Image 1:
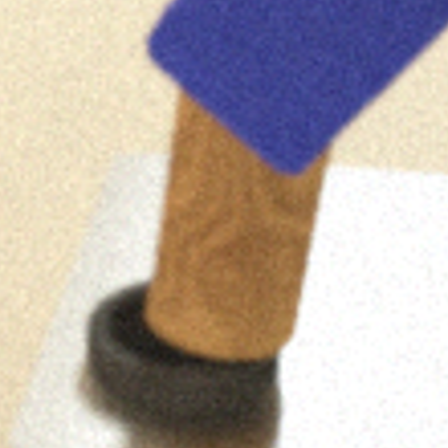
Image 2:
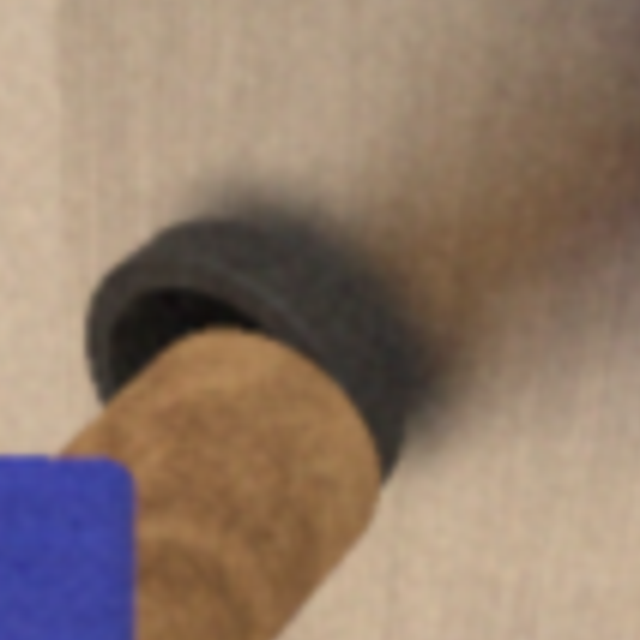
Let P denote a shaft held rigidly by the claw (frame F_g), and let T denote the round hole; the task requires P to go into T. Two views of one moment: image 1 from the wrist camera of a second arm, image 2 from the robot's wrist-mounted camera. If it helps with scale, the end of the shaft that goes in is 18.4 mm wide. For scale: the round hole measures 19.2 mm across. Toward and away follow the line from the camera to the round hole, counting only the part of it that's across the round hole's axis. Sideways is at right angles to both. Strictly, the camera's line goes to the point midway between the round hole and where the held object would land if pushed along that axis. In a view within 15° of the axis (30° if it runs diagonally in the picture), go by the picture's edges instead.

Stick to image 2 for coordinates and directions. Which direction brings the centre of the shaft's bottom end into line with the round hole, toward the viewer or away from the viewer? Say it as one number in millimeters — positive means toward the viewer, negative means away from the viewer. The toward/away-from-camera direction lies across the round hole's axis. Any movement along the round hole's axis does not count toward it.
-1.8

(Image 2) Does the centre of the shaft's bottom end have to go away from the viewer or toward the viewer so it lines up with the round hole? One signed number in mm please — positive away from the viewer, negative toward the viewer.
1.8

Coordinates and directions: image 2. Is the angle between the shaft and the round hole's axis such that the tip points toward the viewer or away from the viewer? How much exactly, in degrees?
7 degrees away

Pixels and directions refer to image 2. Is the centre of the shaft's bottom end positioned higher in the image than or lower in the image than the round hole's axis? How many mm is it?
4.2 mm lower

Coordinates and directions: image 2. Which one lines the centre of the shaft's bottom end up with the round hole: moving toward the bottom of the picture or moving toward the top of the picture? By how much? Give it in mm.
4.2 mm up
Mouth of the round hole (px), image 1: (185, 324)
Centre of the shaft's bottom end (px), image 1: (222, 321)
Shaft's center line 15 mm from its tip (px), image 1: (240, 207)
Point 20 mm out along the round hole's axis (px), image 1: (190, 176)
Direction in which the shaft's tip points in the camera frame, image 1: [-0.12, 0.86, 0.50]
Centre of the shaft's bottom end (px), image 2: (258, 450)
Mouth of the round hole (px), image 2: (217, 405)
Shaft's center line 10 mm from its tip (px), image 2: (183, 528)
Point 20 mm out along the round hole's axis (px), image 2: (30, 570)
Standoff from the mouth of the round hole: 1.3 mm
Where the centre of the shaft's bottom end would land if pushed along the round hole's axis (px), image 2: (270, 439)
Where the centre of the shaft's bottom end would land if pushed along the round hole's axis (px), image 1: (221, 330)

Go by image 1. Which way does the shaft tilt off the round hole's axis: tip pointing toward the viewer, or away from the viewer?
Toward

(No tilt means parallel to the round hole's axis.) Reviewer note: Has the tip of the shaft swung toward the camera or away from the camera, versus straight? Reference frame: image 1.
The tip has swung 4° toward the camera.
